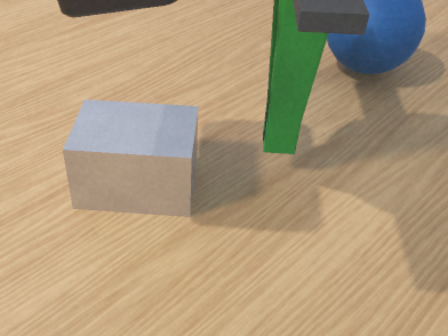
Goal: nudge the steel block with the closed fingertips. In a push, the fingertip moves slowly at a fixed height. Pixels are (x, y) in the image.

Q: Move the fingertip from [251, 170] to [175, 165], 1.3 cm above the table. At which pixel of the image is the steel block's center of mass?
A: [136, 157]

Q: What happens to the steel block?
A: It slides along with almost no turn.
